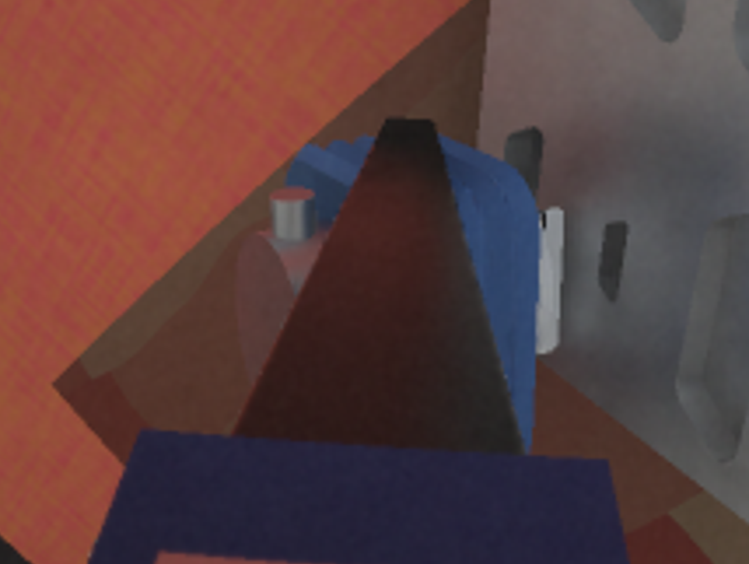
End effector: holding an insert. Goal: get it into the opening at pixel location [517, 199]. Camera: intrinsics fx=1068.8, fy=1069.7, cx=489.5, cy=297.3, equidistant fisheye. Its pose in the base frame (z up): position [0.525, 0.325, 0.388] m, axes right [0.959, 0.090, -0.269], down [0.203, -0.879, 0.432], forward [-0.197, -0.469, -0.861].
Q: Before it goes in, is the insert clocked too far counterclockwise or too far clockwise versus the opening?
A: counterclockwise
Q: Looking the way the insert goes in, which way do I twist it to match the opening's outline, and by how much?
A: Clockwise, 6°
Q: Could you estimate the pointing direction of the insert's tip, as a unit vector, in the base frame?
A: [0.65, 0.01, -0.76]
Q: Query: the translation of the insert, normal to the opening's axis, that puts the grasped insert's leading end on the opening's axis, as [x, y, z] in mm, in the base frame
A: [-9.7, 8.5, -8.0]
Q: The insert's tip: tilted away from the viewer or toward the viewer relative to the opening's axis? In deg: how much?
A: 1° toward
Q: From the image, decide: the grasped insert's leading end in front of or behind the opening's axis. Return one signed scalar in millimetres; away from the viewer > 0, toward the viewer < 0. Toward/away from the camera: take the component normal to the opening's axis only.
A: -6.5
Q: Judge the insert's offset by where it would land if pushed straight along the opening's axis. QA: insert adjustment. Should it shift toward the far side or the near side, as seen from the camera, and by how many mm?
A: Far side, 6.5 mm
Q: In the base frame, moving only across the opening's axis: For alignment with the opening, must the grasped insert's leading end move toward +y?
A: Yes
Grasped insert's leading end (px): [548, 274]
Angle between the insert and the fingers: 58°
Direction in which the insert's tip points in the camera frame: [0.83, -0.21, 0.52]
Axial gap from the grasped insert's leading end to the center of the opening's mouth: 1.6 mm
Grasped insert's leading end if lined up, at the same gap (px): [510, 201]
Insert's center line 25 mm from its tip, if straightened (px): [424, 304]
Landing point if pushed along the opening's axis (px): [555, 272]
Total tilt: 1°
